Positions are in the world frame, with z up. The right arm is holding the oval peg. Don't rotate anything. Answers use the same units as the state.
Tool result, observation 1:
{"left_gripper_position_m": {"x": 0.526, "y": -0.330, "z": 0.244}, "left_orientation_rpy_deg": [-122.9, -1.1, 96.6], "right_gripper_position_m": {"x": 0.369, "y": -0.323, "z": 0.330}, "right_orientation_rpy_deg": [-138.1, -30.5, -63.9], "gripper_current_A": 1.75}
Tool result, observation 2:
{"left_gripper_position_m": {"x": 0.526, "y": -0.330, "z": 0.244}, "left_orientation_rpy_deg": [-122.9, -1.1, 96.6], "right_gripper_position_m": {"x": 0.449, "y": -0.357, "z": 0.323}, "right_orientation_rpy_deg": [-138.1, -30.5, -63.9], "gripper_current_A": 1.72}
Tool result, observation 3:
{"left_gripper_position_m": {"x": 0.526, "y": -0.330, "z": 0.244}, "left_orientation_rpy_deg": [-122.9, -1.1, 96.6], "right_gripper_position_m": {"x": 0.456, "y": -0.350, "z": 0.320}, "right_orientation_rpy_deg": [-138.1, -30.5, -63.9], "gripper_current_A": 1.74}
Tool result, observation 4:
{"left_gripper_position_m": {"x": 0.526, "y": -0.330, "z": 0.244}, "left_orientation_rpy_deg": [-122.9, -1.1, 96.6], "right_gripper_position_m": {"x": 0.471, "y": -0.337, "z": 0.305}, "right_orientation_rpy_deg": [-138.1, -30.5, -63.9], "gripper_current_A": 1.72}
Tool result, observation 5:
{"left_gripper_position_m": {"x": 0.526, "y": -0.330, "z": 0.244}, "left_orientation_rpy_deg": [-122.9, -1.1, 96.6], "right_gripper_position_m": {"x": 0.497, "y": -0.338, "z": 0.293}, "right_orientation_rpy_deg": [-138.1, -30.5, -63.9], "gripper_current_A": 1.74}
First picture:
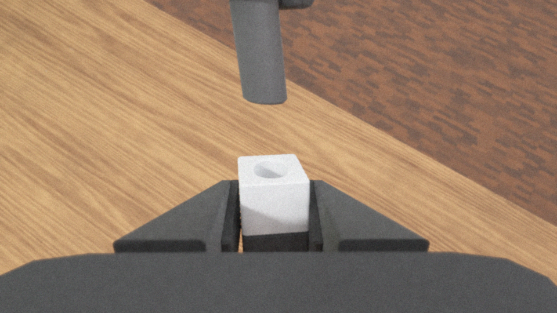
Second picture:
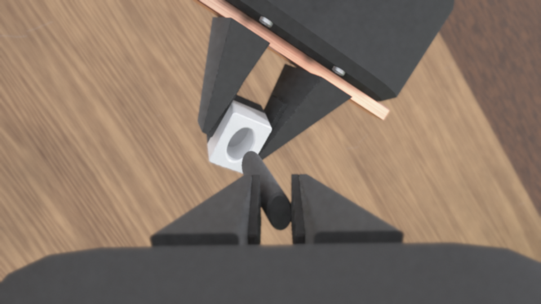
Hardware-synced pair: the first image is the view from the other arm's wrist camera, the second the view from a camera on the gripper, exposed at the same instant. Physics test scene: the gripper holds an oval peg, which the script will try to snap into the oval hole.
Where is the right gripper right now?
{"x": 0.497, "y": -0.338, "z": 0.293}
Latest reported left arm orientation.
[-122.9, -1.1, 96.6]
